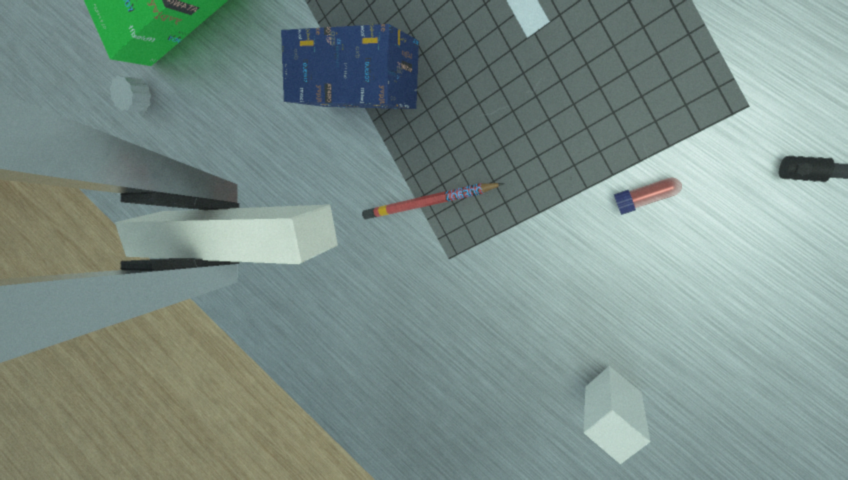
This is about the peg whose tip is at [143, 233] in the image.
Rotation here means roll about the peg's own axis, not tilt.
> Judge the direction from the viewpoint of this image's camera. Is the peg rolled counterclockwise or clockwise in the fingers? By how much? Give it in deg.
Counterclockwise, 17°
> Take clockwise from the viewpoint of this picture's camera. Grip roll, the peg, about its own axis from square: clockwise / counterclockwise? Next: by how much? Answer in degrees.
Counterclockwise, 17°
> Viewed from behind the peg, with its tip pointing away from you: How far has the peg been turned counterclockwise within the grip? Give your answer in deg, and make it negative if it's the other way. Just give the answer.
17
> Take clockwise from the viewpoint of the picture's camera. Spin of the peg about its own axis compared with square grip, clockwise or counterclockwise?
Counterclockwise
